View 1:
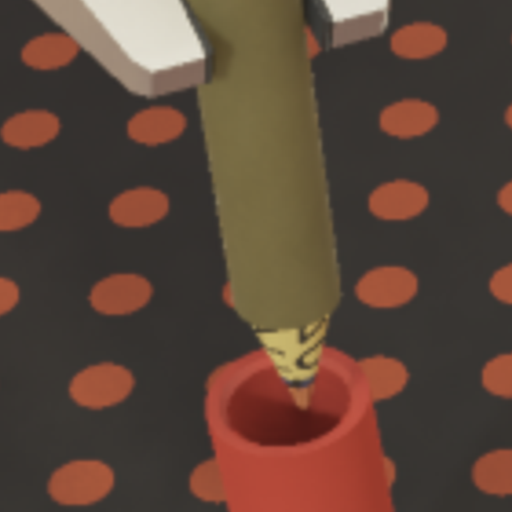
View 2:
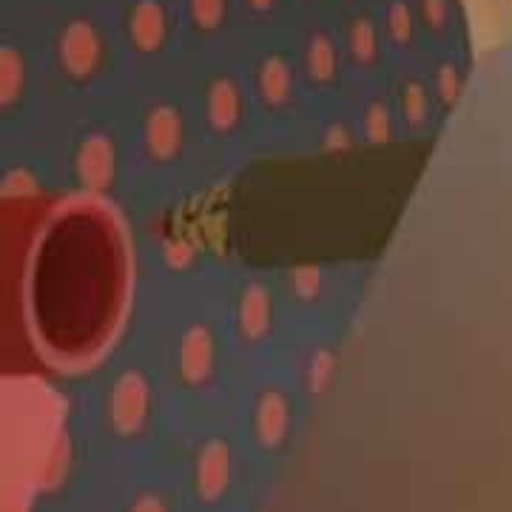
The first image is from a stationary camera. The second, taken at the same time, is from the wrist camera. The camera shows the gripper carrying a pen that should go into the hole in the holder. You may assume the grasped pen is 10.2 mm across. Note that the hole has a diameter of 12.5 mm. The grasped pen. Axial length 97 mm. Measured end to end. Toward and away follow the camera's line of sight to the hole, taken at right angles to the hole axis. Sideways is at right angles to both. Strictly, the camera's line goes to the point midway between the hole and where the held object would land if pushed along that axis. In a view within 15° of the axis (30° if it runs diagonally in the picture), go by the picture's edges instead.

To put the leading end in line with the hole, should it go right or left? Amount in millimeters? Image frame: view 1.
Left, 1.4 mm
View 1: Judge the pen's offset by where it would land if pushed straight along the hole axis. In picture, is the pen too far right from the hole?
Yes
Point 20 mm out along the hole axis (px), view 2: [247, 270]
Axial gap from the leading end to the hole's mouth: 4.3 mm
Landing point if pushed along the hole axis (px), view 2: [112, 231]
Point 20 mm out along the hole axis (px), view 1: [254, 246]
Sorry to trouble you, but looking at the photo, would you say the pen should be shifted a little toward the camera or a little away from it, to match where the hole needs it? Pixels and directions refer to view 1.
away
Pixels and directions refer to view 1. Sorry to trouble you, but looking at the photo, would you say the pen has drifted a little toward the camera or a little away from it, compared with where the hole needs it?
toward
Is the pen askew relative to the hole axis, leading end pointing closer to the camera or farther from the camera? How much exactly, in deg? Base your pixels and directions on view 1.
Closer, 0.3°
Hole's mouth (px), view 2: [81, 280]
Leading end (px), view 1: [303, 404]
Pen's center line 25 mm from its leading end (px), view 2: [351, 203]
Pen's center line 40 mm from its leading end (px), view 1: [253, 71]
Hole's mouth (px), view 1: [287, 398]
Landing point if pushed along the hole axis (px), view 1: [310, 436]
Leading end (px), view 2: [145, 228]
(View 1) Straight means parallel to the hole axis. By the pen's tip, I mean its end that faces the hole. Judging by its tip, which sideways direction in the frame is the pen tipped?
Left
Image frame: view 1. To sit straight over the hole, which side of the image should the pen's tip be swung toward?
Right
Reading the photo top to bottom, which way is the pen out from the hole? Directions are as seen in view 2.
Toward the top
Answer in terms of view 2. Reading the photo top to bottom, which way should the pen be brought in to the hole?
Toward the bottom
